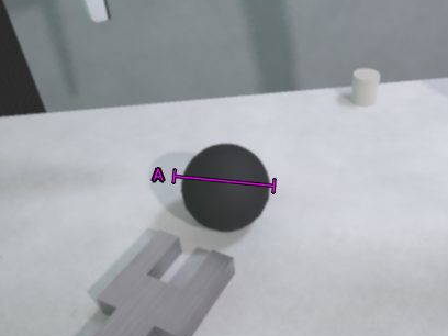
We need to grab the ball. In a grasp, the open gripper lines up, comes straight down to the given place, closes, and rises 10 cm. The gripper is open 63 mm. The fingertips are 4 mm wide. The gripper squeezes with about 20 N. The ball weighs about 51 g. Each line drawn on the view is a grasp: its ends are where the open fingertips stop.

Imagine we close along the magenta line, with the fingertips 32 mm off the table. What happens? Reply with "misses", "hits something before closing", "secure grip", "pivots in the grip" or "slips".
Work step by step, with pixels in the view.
Open fingertips: (174, 176) and (273, 185)
Way in: clear.
The fingers overlap it by 22 mm from their tips.
Width at the pads: 53 mm
Once gripped, the pads press on it about 10° from head-on.
Weight: about 51 g
Center of mass: (226, 187), 0 mm horizontally from the middle of where it's gripped
The pads can hold that.
Answer: secure grip
